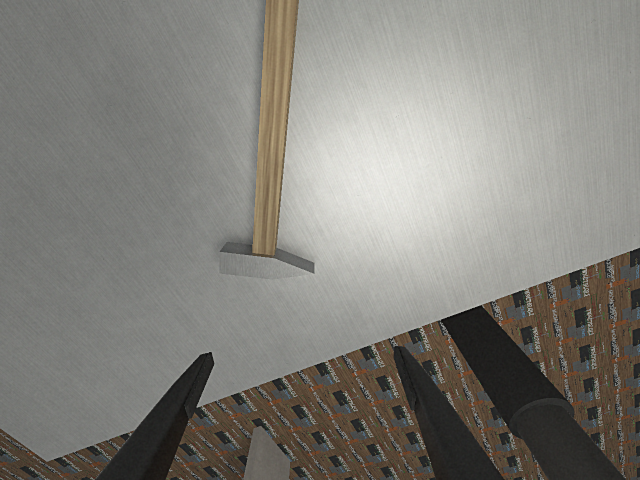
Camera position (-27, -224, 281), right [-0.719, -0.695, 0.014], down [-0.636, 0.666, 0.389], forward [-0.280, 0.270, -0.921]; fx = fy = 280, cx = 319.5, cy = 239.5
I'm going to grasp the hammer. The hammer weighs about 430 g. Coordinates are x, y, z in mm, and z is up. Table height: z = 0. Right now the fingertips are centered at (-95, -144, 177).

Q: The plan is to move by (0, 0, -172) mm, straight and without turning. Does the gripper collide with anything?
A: Yes

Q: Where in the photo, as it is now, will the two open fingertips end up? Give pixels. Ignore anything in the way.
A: (268, 231) and (351, 228)

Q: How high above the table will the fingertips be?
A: 5 mm

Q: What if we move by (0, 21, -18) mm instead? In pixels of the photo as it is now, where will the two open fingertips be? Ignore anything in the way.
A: (202, 353) and (357, 347)

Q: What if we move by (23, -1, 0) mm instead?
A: (173, 331) and (363, 324)

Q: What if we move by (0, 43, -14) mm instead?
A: (177, 380) and (330, 374)

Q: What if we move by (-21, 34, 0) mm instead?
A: (208, 412) and (370, 406)

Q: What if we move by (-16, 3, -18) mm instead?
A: (243, 350) and (399, 344)

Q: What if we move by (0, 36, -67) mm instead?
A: (214, 314) and (333, 310)

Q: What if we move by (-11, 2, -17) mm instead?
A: (238, 345) and (395, 339)

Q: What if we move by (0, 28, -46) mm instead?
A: (211, 327) and (343, 322)
